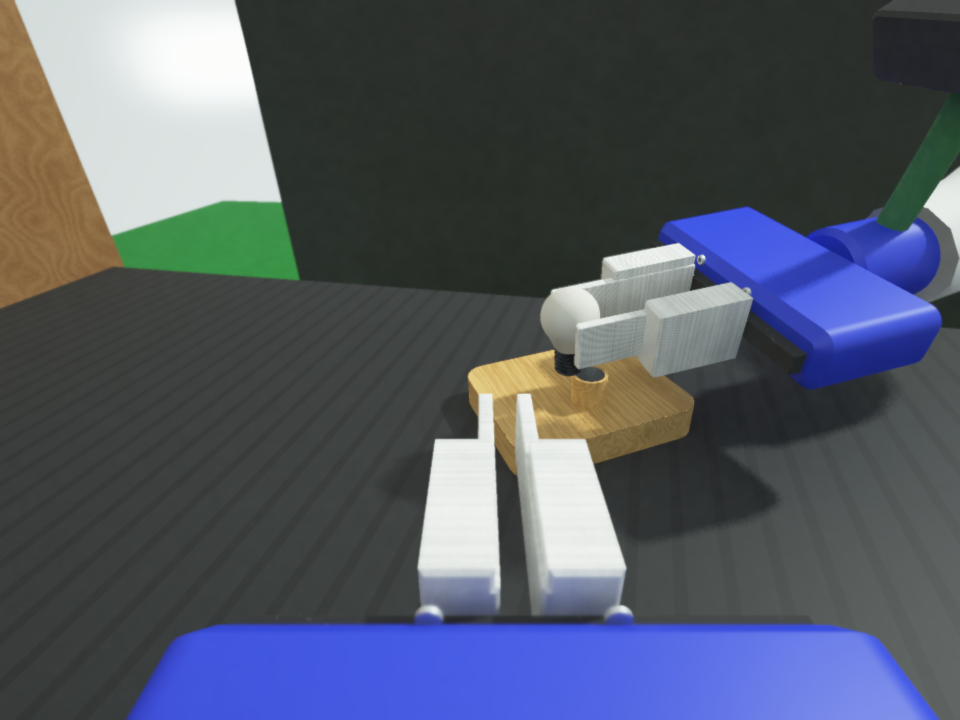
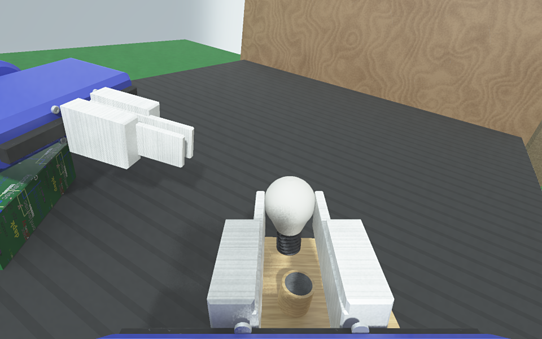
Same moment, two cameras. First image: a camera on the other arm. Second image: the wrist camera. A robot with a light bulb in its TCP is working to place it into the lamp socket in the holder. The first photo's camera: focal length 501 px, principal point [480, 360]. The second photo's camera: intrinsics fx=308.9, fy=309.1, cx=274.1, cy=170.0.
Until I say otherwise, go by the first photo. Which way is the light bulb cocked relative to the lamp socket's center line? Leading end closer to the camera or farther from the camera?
Farther

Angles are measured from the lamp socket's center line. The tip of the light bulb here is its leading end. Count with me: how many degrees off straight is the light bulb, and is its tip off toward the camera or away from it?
9 degrees, away from the camera.

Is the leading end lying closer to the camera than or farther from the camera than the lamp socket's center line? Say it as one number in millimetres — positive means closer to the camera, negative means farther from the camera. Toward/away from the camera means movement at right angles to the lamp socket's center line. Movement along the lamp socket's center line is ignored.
12.4
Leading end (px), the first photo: [568, 367]
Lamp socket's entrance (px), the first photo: [590, 374]
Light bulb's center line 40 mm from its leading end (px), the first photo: [570, 298]
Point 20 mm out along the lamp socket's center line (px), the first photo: [592, 339]
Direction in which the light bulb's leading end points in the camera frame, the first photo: [0.08, 0.78, 0.62]
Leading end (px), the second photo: [288, 247]
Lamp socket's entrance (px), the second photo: [298, 283]
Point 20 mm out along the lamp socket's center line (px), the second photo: [305, 257]
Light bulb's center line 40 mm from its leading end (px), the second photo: [290, 185]
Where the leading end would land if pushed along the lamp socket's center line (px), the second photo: [285, 260]
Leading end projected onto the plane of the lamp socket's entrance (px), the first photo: [567, 385]
